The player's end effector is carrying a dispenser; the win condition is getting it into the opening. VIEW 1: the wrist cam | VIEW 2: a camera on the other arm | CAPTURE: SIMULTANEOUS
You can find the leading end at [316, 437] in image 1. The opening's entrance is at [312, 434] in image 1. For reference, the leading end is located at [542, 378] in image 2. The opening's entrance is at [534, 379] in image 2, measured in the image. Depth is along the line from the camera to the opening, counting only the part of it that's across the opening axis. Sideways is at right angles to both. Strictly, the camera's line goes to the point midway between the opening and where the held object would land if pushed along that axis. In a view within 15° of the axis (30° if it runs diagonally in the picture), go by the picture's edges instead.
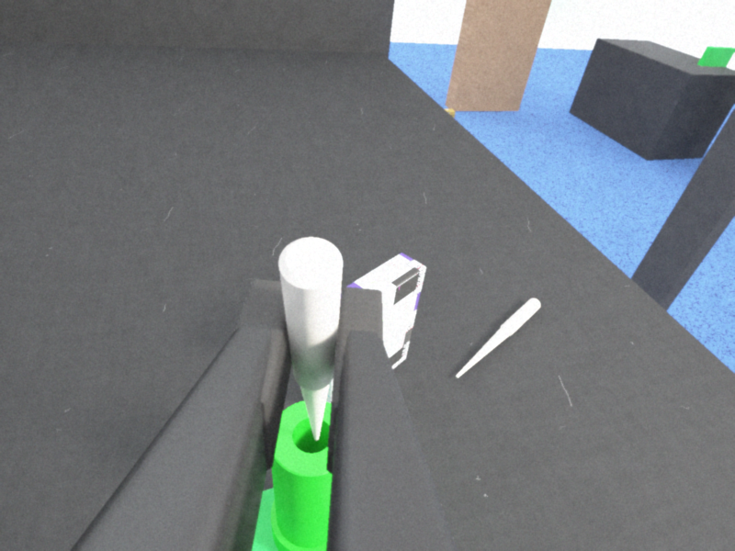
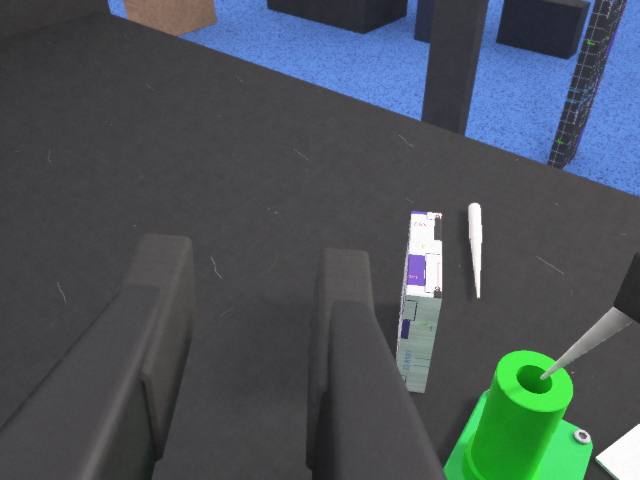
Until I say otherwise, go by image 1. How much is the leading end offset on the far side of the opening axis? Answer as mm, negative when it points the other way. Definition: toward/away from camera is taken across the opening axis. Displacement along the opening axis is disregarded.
-2

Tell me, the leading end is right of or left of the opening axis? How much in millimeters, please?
Right, 1 mm

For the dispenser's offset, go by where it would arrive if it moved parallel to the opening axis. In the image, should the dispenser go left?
Yes

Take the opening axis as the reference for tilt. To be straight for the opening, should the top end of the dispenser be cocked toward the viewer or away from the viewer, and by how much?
Away from the viewer, 17°

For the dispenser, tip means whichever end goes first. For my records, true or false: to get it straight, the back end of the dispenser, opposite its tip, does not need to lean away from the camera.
False

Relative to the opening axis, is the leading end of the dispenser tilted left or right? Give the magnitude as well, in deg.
Right, 1°
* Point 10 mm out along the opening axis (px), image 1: [312, 416]
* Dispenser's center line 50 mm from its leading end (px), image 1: [314, 377]
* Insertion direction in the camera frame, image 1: [-0.10, 0.76, 0.64]
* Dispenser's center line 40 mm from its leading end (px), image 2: [608, 325]
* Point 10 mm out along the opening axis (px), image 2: [541, 361]
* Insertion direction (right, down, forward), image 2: [0.01, 0.77, 0.63]
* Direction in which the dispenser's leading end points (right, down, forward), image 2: [-0.15, 0.59, 0.80]
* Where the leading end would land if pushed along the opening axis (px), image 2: [540, 380]
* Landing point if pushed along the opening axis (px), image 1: [316, 440]

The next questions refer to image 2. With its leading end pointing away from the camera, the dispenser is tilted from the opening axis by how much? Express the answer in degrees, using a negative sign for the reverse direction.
7

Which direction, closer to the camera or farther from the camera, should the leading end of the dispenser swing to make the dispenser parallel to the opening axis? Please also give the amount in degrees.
Closer, 7°
